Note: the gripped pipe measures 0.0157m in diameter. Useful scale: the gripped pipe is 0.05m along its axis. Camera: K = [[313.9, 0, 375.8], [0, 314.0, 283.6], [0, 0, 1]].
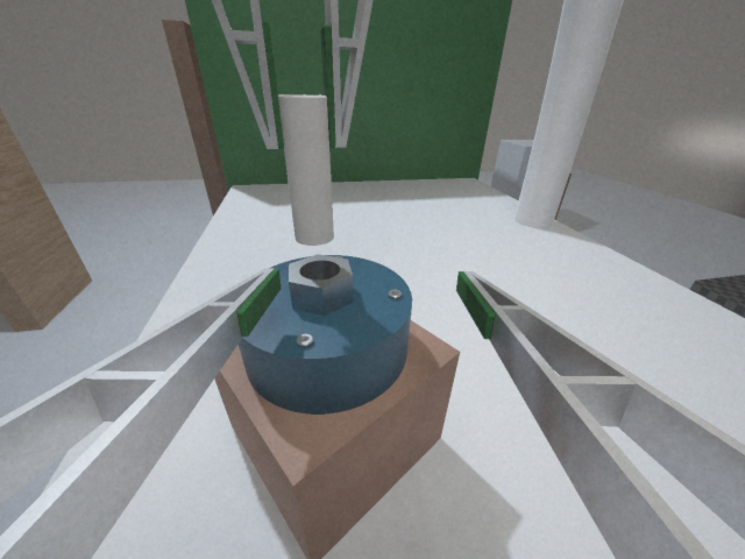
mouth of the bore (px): [320, 269]
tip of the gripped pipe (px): [314, 237]
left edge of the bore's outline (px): [299, 271]
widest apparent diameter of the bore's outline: 41 px
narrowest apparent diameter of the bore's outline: 20 px
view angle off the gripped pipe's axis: 67°
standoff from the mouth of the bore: 13.1 mm
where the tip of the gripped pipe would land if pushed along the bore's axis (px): [317, 265]
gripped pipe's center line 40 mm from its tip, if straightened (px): [305, 129]
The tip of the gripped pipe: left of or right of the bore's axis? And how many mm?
left, 1.0 mm
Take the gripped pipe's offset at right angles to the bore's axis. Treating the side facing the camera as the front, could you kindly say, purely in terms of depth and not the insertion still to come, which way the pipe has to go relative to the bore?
Toward the front
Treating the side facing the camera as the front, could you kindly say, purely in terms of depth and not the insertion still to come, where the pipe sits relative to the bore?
Behind it
